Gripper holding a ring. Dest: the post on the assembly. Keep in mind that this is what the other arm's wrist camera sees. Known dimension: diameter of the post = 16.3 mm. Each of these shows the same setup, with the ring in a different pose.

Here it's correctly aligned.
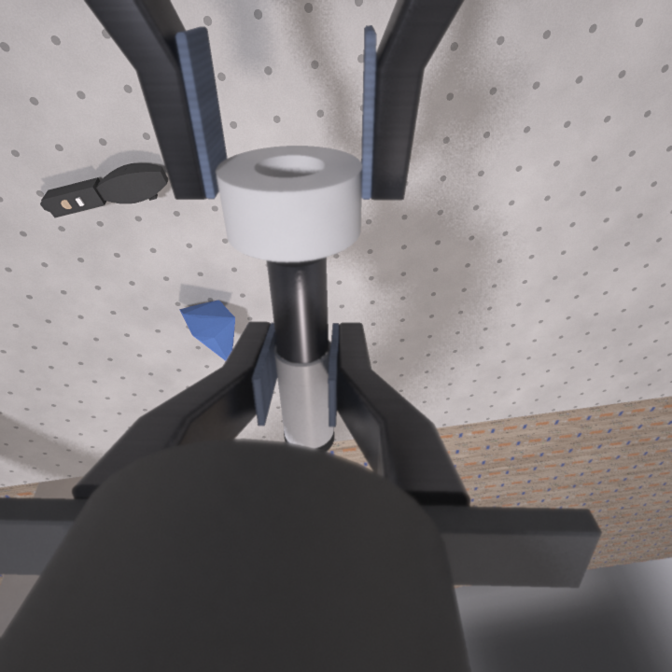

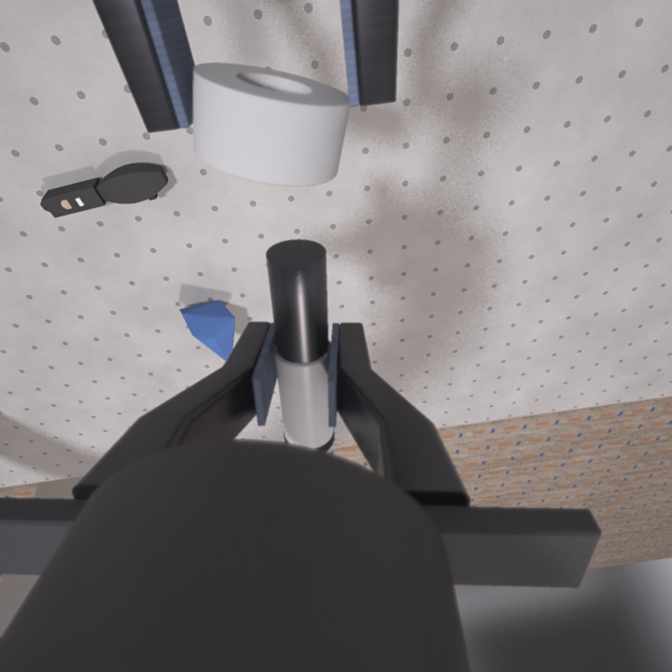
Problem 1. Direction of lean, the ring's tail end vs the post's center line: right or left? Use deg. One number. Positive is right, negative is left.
12
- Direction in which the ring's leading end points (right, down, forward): [-0.20, 0.78, 0.60]

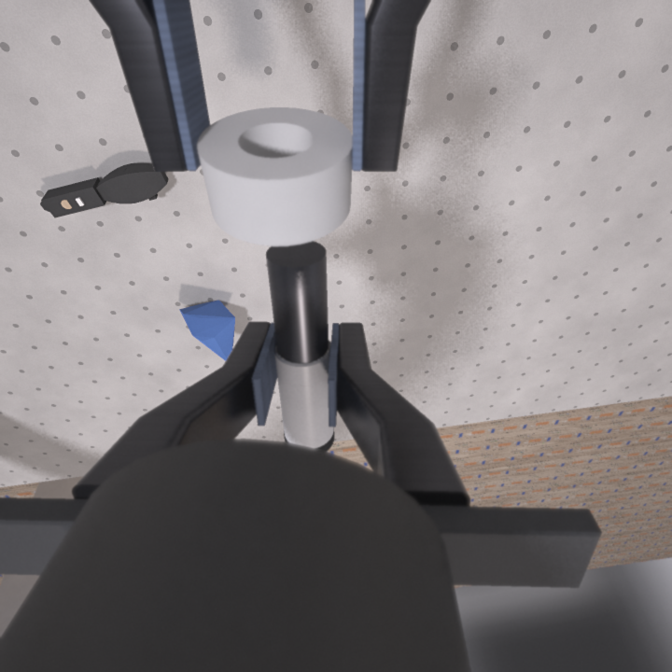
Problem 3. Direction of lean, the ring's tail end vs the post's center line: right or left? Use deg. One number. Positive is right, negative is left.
0
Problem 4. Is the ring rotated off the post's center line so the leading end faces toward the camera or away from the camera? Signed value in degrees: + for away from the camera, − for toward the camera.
11
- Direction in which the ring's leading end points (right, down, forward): [-0.02, 0.66, 0.75]

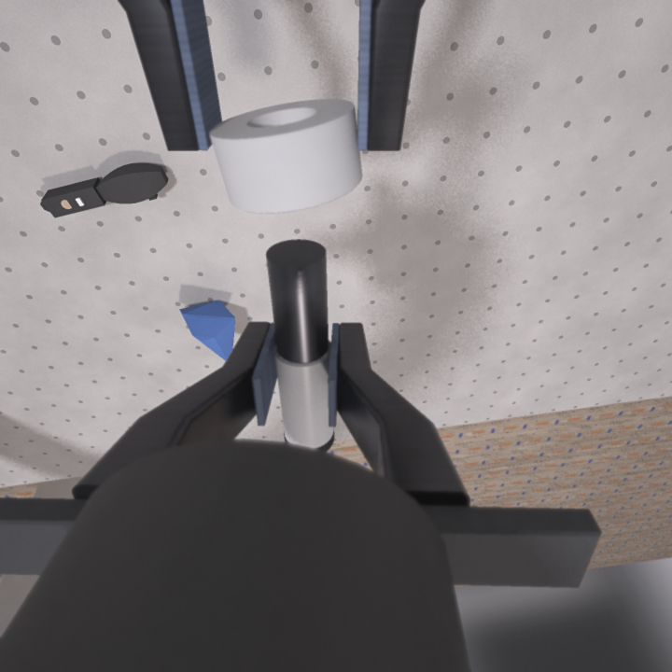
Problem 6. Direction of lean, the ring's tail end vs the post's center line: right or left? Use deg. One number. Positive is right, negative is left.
-8
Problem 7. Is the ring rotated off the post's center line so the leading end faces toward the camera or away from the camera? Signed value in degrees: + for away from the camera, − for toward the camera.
-1
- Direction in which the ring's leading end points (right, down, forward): [0.15, 0.79, 0.60]

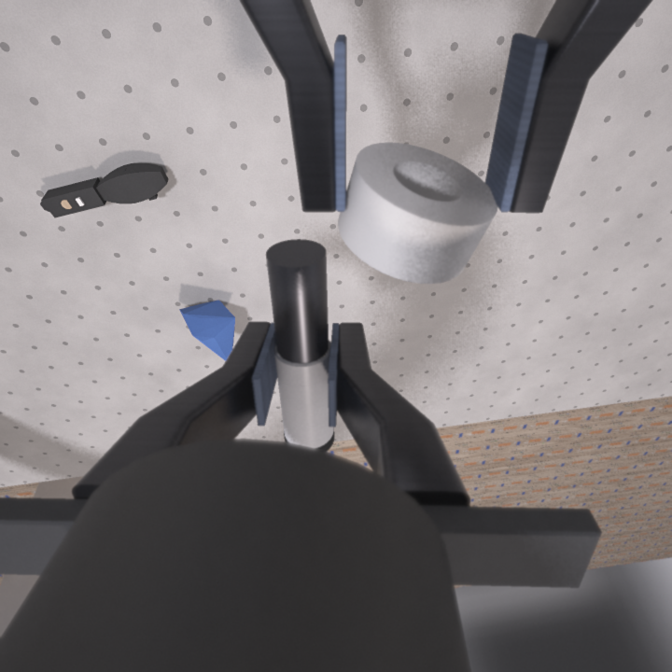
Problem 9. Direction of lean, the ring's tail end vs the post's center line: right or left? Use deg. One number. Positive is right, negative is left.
15
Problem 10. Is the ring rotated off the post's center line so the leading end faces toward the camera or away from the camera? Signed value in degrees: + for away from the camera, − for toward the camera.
9
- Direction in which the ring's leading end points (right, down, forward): [-0.25, 0.65, 0.71]

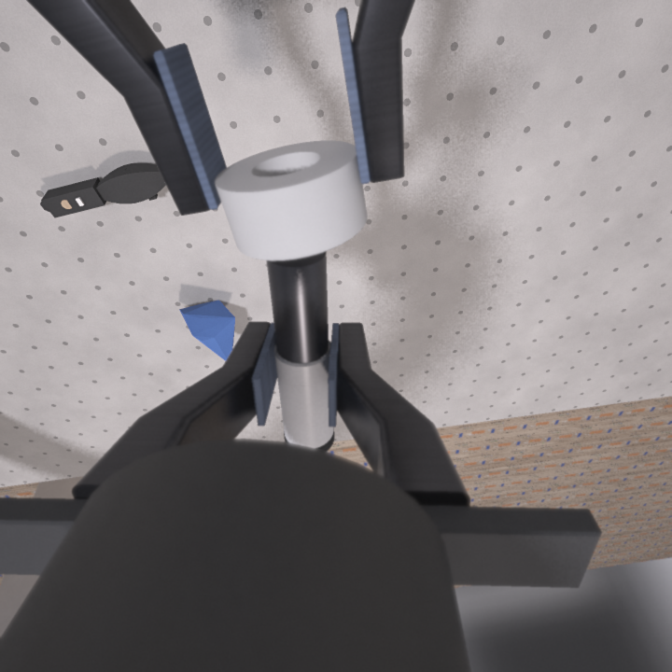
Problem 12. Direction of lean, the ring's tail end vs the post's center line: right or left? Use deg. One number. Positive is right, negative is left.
-10
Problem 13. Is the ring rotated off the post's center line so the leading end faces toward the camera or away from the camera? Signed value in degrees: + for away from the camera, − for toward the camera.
-2
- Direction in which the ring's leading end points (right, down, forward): [0.18, 0.78, 0.60]

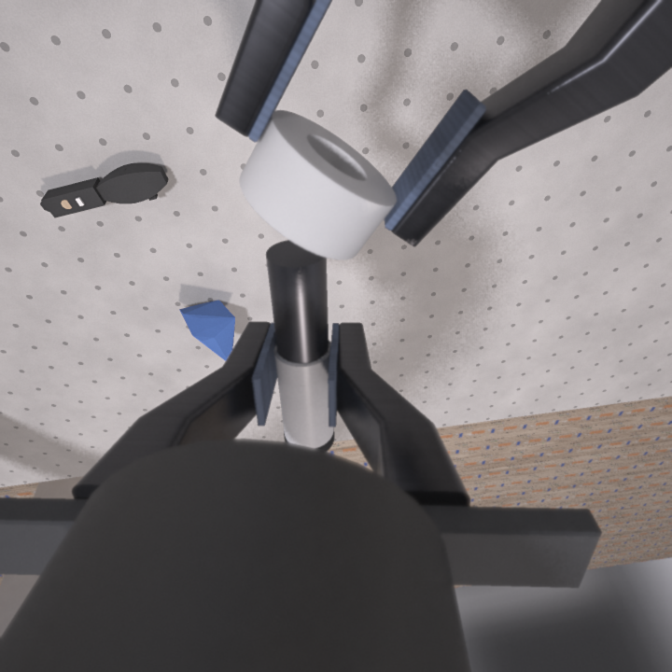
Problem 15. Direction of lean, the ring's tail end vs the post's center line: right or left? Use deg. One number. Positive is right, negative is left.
33
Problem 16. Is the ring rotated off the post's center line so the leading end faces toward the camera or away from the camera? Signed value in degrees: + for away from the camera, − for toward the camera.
5
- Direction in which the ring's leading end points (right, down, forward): [-0.55, 0.65, 0.52]

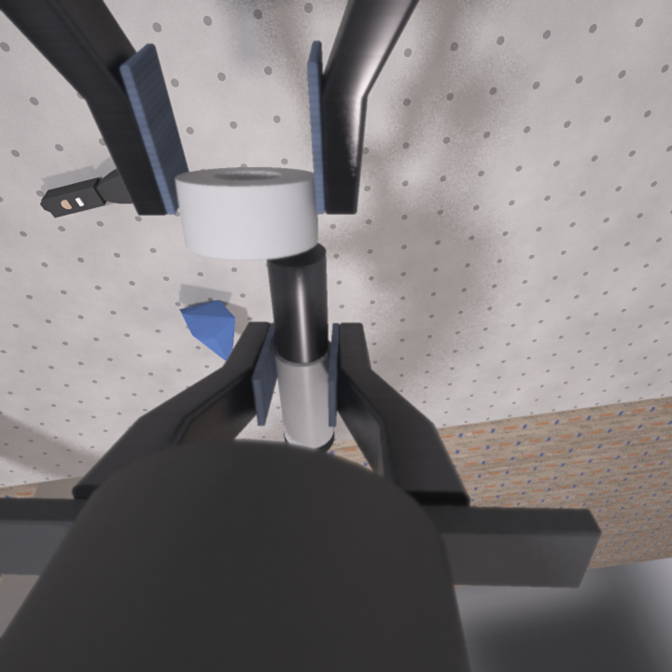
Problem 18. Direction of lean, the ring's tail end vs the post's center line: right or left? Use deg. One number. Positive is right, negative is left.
3
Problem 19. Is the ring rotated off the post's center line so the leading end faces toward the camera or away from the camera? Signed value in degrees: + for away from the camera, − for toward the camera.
-10
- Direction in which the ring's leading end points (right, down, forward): [-0.01, 0.89, 0.46]
